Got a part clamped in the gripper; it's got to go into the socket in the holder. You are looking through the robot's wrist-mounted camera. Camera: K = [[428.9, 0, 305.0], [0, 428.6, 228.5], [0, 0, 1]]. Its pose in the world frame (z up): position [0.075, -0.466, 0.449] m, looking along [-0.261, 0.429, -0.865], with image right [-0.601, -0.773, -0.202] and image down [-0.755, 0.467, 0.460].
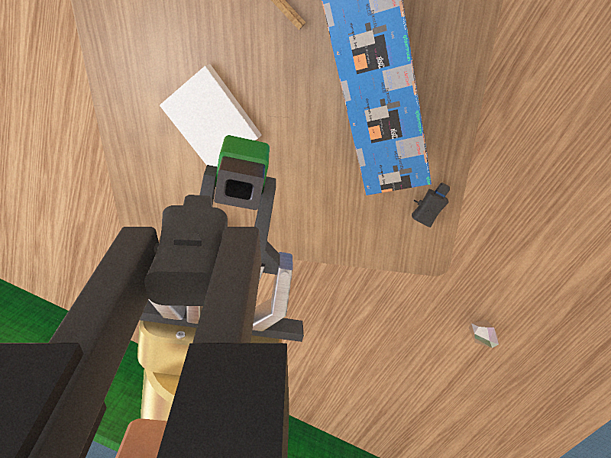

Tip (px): (199, 201)
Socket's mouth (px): (238, 190)
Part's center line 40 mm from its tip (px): (185, 281)
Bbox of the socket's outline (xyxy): [224, 179, 253, 201]
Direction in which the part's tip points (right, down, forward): [-0.08, -0.67, 0.74]
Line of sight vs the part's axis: 38.8°
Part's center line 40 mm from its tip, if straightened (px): (178, 269)
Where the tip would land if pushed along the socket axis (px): (208, 172)
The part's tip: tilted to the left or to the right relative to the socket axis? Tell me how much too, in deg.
Left, 4.1°
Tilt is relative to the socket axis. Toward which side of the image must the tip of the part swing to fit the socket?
Right
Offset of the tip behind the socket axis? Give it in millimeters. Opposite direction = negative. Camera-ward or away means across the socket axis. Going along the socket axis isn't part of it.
-5.2
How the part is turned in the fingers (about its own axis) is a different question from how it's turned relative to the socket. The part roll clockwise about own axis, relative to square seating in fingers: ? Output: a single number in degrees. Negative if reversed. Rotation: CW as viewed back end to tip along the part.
7.4
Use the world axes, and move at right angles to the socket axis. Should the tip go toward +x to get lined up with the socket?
No
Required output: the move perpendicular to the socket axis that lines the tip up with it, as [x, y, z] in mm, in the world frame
[-14.2, -3.3, -3.9]
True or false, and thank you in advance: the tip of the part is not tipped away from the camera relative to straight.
True
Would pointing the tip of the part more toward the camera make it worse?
Yes
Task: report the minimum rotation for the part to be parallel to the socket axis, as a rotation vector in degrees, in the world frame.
[3, 7, 2]
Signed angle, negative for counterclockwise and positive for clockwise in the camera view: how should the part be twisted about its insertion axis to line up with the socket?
7.0°
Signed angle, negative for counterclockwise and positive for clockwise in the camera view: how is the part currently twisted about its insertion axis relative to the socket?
-7.0°
